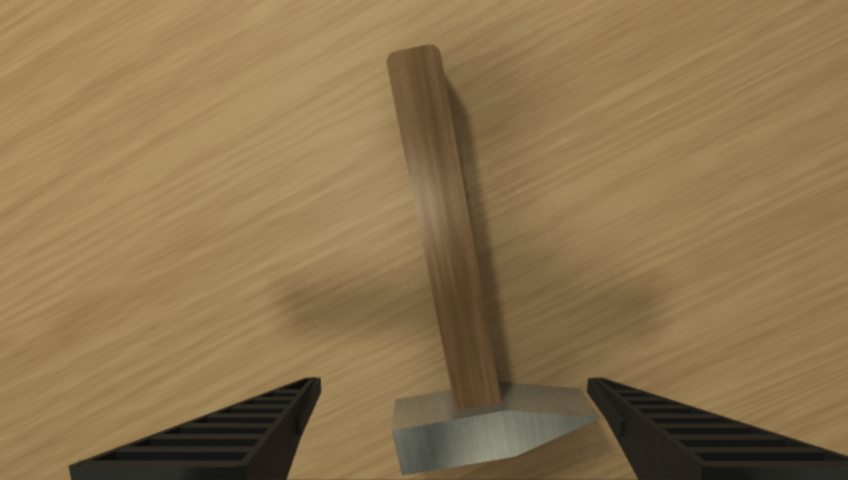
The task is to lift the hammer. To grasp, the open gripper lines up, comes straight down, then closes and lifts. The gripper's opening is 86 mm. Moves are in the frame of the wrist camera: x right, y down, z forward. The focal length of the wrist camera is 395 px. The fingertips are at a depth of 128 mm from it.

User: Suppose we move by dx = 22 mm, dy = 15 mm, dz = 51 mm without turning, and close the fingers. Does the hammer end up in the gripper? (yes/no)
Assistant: yes

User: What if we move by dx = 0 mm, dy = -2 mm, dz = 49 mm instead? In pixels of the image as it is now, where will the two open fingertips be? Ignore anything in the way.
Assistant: (350, 338) and (542, 339)

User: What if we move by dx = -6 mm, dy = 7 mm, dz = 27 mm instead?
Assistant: (324, 377) and (543, 377)
